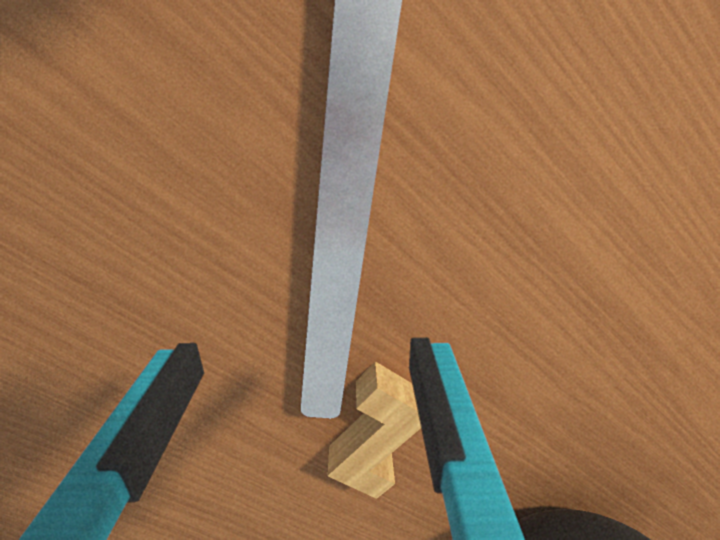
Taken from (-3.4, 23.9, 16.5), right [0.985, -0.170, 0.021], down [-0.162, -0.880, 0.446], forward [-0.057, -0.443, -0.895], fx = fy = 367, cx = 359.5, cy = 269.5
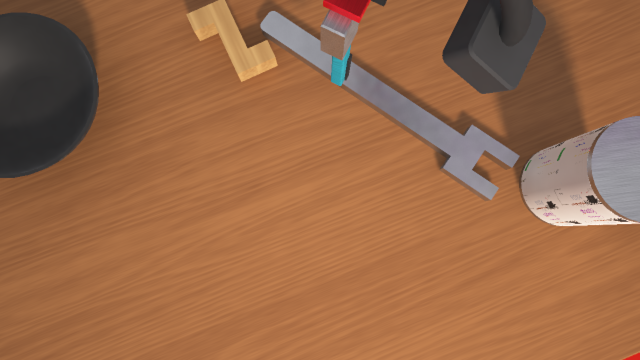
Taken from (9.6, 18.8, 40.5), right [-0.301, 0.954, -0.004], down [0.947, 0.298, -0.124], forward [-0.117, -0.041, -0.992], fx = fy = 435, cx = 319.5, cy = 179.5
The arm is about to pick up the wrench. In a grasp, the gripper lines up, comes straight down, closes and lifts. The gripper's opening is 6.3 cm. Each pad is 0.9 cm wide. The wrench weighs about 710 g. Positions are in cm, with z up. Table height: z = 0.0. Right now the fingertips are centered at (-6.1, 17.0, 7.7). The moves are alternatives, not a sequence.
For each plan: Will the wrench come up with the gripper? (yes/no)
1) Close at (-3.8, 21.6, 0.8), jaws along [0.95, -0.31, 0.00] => yes
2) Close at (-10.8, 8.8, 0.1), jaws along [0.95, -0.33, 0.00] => no
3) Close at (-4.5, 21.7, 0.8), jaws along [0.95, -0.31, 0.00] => yes
